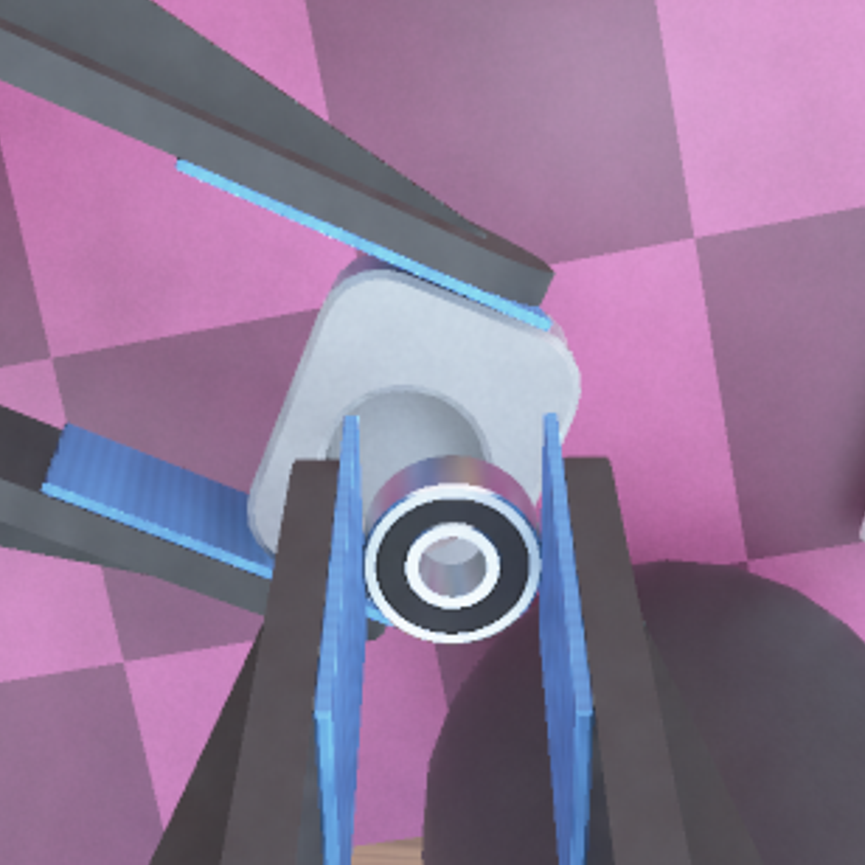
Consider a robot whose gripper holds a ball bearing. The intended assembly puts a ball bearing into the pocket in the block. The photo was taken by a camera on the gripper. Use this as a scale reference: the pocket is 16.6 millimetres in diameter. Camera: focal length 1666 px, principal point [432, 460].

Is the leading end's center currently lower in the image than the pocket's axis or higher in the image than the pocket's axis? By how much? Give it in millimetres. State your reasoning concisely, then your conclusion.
Leading end at [451, 534], pocket at [404, 470]
Gap along the axis ≈ 20.9 mm
Pushed straight in, it lands at [450, 476]
Its miss has a component of 5.4 px down in the image
Scale that way ≈ 9.35 px/mm
Offset = 5.4 / 9.35 = 0.6 mm
=> lower, 0.6 mm

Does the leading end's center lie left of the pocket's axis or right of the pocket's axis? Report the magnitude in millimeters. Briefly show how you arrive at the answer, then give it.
Leading end at [451, 534], pocket at [404, 470]
Gap along the axis ≈ 20.9 mm
Pushed straight in, it lands at [450, 476]
Its miss has a component of 46.0 px right
Scale that way ≈ 9.67 px/mm
Offset = 46.0 / 9.67 = 4.8 mm
=> right, 4.8 mm

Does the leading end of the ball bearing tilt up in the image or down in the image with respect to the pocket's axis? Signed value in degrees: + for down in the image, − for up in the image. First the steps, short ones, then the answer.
Leading end at [451, 534]
10 mm back along its center line: [453, 588]
If it were straight, that would be at [451, 568]
The difference has a component of 20.4 px down in the image
At about 11.11 px/mm, that's 20.4 / 11.11 = 1.8 mm
Its tail end leans asin(1.8 / 10) = 10° that way, so its leading end points up in the image
=> -10

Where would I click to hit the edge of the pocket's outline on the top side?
[404, 392]

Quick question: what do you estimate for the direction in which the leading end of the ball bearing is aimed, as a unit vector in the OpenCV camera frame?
[-0.01, -0.42, 0.91]

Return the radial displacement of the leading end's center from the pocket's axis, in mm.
4.8 mm
